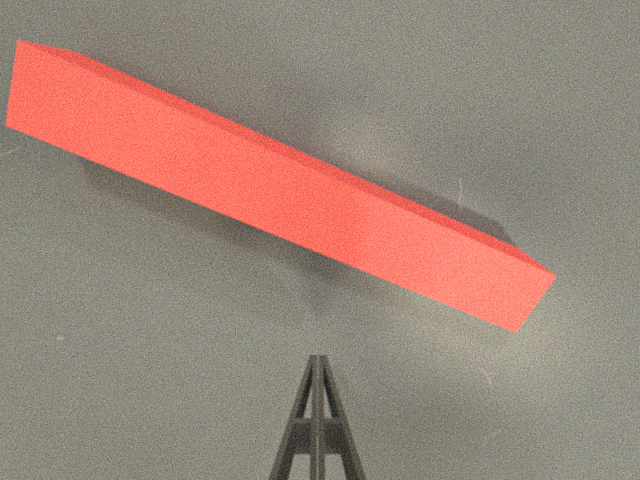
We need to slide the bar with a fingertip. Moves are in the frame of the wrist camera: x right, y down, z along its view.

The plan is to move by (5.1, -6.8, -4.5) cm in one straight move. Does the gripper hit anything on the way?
No

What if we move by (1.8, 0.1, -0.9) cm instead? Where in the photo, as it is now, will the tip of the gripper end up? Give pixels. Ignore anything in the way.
(378, 377)

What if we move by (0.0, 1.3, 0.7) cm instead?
(318, 396)

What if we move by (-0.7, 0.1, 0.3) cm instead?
(297, 365)

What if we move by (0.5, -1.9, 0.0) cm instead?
(333, 303)
